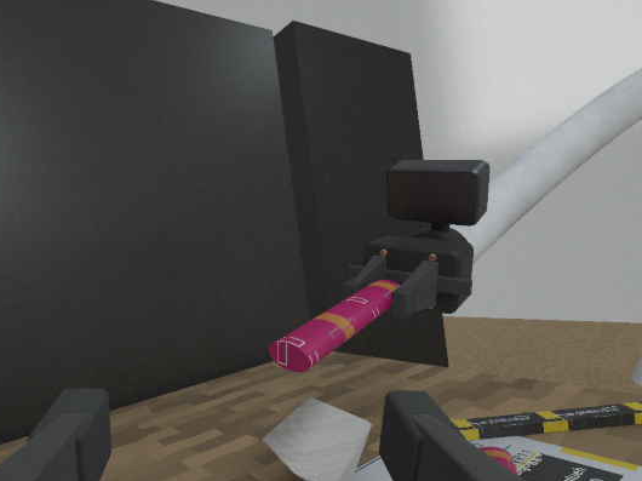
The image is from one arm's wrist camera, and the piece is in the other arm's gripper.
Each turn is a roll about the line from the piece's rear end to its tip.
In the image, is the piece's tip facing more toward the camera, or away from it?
Toward

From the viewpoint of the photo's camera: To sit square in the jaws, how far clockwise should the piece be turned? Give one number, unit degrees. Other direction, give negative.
-2.8
